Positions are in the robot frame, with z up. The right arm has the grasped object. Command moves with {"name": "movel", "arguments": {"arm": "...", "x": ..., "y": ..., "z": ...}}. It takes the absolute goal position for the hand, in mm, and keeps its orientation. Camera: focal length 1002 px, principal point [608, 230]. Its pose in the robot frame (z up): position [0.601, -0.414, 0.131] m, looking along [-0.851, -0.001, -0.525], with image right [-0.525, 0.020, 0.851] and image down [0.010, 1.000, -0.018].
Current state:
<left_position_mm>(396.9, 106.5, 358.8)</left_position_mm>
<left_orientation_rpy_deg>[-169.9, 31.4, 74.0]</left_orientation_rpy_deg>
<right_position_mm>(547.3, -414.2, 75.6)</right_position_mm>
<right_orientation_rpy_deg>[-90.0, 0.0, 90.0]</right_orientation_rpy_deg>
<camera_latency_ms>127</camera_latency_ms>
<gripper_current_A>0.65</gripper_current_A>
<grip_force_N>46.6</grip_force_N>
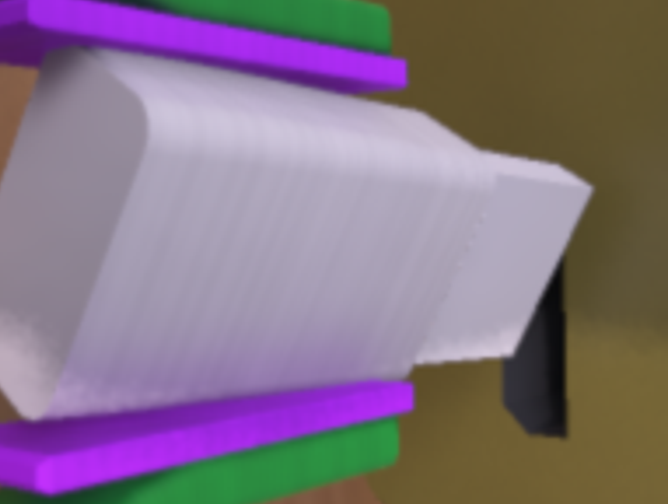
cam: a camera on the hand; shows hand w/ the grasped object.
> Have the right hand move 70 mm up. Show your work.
Now at (547.3, -414.2, 75.6)
Move by (0.0, 0.0, 70.0)
x: 547.3 + 0.0 = 547.3
y: -414.2 + 0.0 = -414.2
z: 75.6 + 70.0 = 145.6
Answer: {"name": "movel", "arguments": {"arm": "right", "x": 547.3, "y": -414.2, "z": 145.6}}
